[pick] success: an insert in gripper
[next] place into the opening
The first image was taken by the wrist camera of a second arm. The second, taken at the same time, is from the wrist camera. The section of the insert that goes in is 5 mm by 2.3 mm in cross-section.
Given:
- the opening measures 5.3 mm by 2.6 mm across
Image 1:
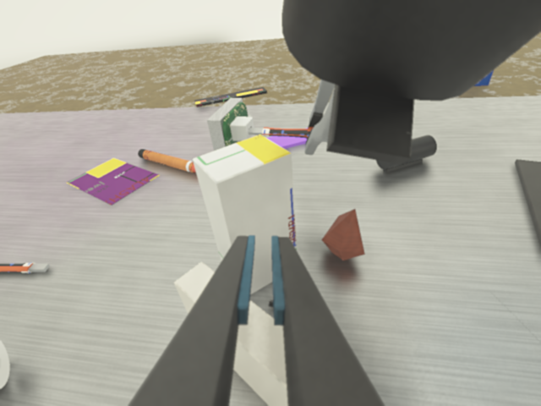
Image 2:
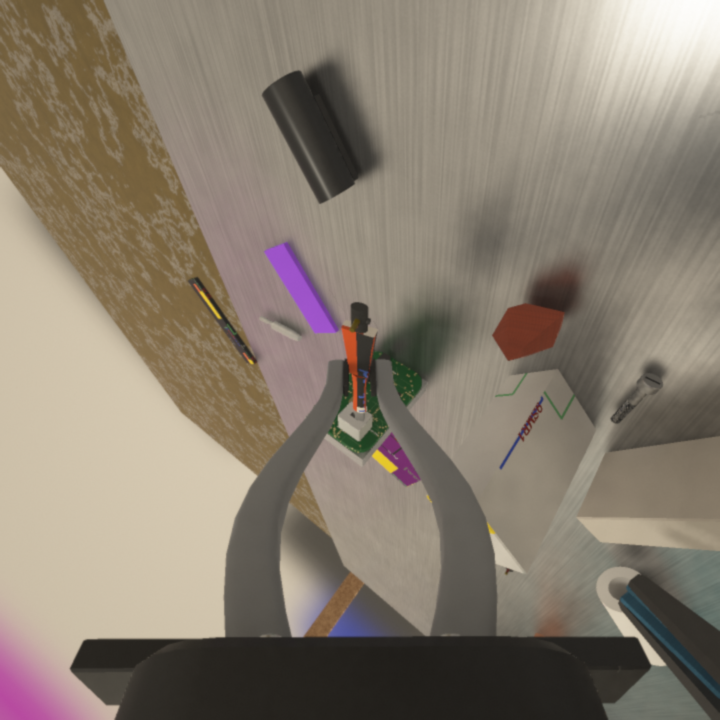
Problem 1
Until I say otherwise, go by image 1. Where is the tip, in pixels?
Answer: (249, 131)

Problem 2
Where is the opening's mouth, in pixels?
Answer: (250, 129)

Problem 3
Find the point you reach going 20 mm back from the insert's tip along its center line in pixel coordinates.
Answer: (276, 132)

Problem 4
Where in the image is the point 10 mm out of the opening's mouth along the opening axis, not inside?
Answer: (263, 129)

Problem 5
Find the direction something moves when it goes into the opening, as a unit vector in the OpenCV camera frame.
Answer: [-0.96, -0.10, 0.27]

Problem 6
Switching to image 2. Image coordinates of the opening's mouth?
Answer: (355, 415)

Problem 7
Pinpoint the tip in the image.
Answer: (359, 418)

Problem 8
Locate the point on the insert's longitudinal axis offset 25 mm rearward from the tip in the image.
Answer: (359, 393)

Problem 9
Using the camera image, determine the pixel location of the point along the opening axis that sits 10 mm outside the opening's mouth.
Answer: (354, 406)

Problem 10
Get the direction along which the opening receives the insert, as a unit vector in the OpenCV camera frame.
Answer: [0.00, 0.62, 0.79]

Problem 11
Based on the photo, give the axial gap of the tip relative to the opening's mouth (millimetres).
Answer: 0

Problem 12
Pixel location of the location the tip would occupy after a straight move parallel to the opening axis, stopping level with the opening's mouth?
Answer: (359, 418)

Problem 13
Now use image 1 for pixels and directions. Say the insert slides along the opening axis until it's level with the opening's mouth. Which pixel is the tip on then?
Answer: (249, 131)

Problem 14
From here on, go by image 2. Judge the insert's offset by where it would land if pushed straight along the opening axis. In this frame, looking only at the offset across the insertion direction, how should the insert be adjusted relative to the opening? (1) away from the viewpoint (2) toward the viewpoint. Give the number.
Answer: 1

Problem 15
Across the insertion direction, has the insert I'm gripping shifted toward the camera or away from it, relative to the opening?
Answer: It has shifted toward the camera.

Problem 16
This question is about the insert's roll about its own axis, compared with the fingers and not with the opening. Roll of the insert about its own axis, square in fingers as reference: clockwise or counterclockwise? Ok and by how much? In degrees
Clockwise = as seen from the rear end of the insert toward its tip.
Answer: Hard to tell from this view: probably between 35.0 degrees clockwise and 5.0 degrees clockwise. I'd look again from closer, or from another side.

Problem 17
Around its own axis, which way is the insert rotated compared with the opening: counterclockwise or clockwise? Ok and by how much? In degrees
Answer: Unclear from this view: probably between 12.0 degrees counterclockwise and 42.0 degrees counterclockwise. I'd look again from closer, or from another side.
